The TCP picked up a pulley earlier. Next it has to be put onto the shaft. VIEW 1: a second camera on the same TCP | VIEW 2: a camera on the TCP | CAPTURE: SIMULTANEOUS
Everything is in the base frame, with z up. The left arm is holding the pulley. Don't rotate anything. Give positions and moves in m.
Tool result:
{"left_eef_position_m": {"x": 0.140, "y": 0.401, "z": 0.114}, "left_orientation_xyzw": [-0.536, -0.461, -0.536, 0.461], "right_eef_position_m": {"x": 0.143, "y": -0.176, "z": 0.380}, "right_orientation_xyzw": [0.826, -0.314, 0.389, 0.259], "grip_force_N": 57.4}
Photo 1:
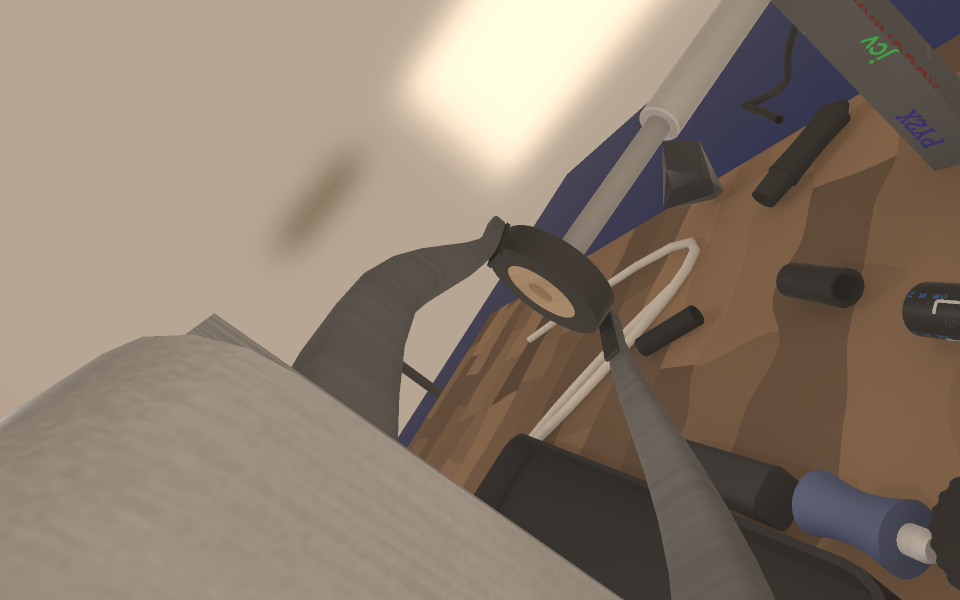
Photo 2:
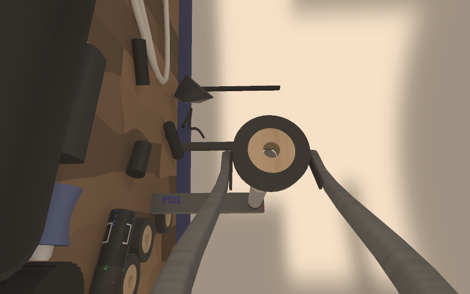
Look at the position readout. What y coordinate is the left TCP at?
0.401 m
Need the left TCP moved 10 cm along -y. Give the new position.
{"x": 0.140, "y": 0.301, "z": 0.114}
